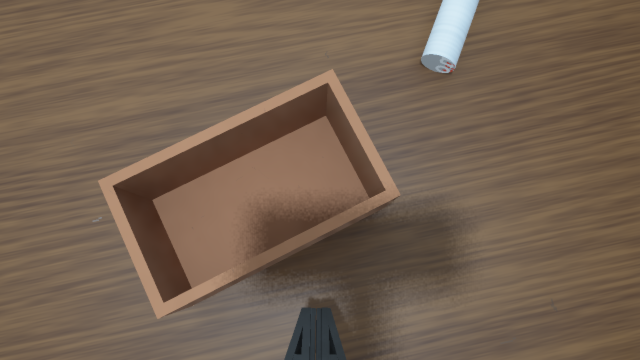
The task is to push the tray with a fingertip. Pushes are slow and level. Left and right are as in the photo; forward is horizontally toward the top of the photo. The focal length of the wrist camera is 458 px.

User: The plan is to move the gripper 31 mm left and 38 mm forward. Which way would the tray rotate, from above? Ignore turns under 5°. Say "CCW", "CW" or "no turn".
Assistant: CW
